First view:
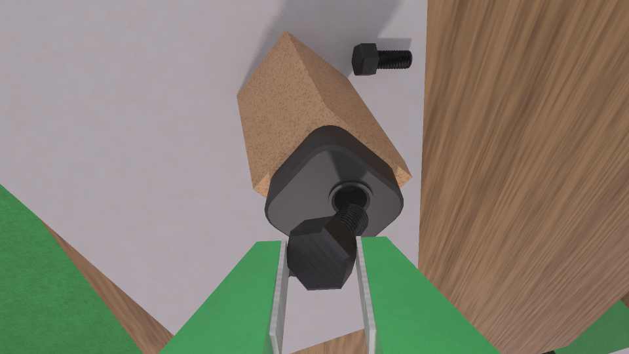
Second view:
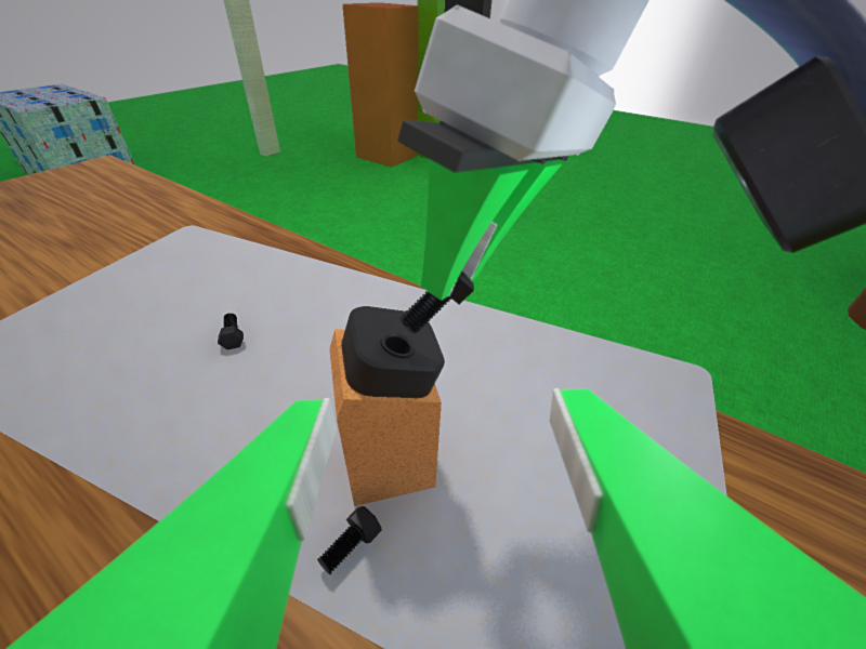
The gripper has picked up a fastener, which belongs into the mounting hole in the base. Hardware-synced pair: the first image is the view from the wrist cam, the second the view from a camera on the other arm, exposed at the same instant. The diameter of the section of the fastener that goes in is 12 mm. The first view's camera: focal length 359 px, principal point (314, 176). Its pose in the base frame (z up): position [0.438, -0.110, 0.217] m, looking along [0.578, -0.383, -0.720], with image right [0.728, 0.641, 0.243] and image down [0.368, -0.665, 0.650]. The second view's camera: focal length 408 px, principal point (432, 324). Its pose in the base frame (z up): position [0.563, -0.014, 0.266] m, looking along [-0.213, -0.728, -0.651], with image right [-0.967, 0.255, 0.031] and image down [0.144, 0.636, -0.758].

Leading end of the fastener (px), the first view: (353, 218)
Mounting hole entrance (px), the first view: (350, 201)
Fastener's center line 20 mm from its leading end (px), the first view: (334, 238)
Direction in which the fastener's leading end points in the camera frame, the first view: [0.40, -0.23, 0.89]
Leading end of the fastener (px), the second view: (408, 325)
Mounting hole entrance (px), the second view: (398, 343)
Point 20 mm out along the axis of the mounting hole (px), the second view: (410, 312)
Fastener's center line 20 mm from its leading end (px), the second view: (436, 297)
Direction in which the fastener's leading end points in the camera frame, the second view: [-0.70, 0.67, 0.24]
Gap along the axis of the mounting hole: 13 mm
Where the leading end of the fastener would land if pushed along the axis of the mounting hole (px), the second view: (400, 344)
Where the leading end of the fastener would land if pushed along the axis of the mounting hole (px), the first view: (350, 199)
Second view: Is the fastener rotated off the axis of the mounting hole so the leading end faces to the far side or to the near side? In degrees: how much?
Near side, 17 deg
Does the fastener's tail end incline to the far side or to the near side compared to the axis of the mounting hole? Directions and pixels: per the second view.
Far side
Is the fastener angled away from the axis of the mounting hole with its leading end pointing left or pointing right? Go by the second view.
Left
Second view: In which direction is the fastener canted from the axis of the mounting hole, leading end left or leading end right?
Left
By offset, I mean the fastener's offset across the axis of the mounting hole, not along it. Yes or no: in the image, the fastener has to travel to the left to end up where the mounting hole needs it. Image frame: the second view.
Yes
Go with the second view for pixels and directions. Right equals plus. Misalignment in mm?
1 mm
